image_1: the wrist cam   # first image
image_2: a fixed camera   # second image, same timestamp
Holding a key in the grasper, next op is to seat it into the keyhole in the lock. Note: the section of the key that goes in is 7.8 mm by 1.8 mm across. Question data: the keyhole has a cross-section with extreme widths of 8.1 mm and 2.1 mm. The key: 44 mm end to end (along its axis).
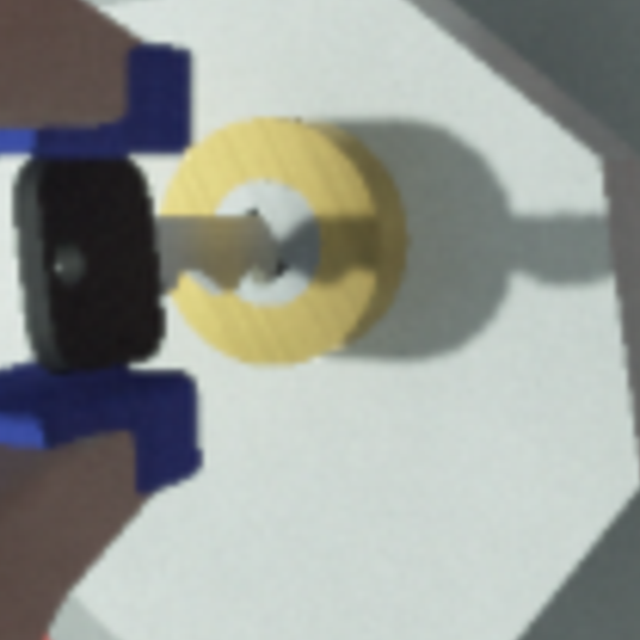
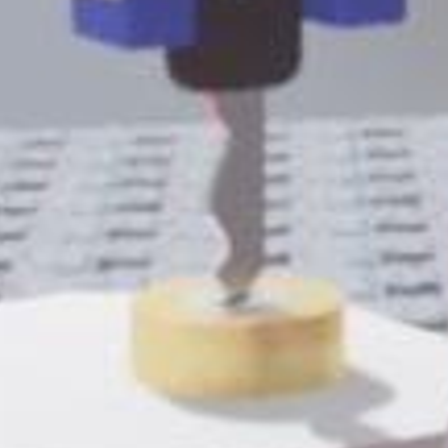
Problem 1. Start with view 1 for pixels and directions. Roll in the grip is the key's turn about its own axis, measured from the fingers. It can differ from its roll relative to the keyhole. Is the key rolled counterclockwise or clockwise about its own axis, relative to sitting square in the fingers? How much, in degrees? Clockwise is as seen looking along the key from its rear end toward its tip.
Counterclockwise, 7.8°
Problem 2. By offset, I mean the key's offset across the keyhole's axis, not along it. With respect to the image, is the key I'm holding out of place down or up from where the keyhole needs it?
down
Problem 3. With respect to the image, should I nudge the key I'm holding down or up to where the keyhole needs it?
up
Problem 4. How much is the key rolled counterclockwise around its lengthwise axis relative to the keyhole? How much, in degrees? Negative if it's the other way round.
-21.8
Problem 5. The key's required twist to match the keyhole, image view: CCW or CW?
CCW
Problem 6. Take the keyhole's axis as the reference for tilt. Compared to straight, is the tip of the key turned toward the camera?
Yes
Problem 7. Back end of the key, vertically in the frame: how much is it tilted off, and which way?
2.9°, up
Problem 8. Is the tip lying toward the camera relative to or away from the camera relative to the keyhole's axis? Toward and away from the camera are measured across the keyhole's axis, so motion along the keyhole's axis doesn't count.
Toward
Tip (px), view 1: (272, 252)
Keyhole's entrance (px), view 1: (264, 243)
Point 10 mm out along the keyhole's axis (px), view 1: (225, 249)
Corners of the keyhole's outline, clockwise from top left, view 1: (241, 215), (255, 205), (289, 271), (274, 280)
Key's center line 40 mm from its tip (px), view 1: (59, 264)
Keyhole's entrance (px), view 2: (236, 298)
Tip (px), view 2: (234, 294)
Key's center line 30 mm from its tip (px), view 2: (234, 56)
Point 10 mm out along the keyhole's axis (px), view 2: (235, 222)
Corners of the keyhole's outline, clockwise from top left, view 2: (210, 304), (248, 291), (262, 293), (224, 306)
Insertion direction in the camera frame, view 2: [0.07, 0.96, 0.27]
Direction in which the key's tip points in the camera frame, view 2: [0.04, 0.98, 0.20]
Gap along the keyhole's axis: 1.0 mm
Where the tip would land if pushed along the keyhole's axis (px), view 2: (234, 301)
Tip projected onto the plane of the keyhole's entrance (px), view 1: (275, 251)
